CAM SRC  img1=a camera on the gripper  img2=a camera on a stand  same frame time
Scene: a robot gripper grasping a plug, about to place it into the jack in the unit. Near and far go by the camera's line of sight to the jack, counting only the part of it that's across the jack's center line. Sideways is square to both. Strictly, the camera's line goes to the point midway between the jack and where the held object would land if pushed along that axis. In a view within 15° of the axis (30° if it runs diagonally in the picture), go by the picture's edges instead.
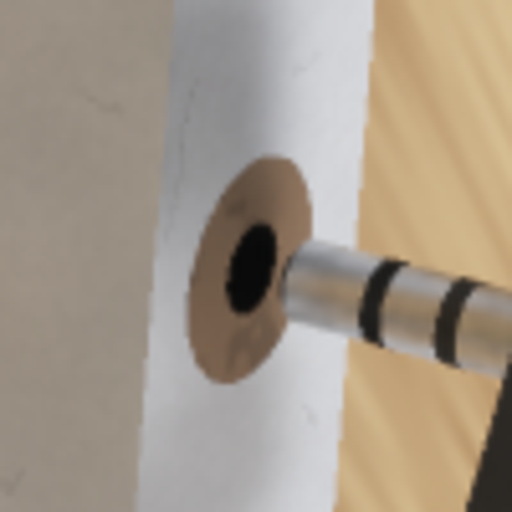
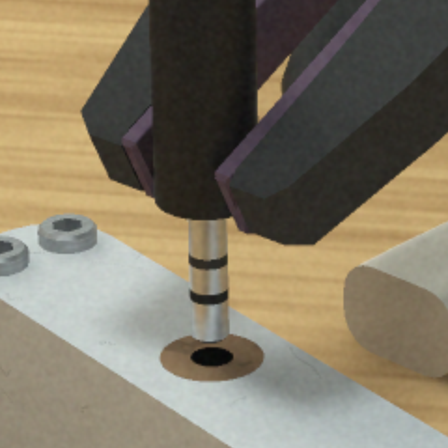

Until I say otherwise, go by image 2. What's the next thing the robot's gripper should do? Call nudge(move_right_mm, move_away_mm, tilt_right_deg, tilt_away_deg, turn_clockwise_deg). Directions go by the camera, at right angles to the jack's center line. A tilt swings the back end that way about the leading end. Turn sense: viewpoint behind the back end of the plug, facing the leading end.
nudge(0.1, 0.1, 0, 0, 0)
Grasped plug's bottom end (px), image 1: [294, 277]
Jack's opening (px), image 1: [251, 268]
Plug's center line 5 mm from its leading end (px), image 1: [397, 305]
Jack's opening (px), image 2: [211, 357]
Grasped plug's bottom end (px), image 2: [210, 337]
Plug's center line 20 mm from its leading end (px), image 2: [205, 136]
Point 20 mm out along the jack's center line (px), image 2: [208, 157]
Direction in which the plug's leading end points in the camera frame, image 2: [0.01, 0.91, 0.42]
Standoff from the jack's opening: 2.1 mm
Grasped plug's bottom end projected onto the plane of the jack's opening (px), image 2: [210, 357]
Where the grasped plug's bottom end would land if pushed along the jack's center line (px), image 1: [253, 267]
